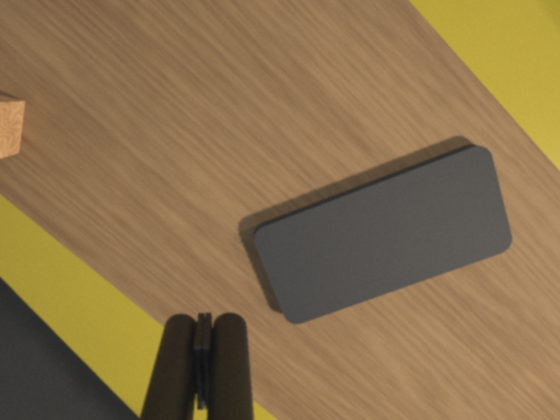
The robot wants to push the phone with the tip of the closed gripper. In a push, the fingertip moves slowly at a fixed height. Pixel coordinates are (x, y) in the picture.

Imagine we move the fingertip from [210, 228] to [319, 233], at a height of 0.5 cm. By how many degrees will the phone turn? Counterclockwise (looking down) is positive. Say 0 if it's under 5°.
0
